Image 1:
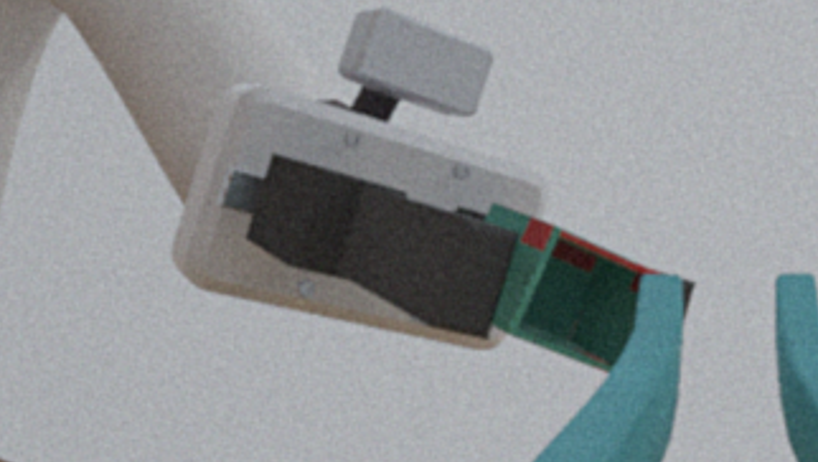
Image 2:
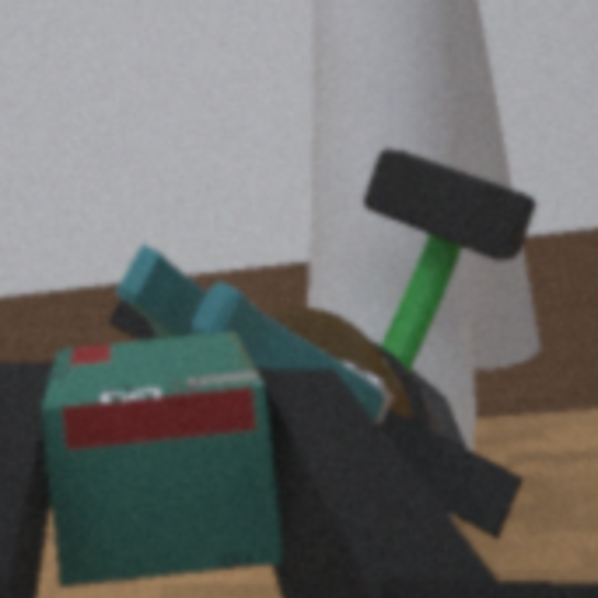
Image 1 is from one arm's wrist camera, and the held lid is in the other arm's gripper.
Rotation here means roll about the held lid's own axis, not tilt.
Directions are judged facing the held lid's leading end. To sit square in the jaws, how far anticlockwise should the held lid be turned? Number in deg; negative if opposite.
+7
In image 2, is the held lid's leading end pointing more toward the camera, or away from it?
away
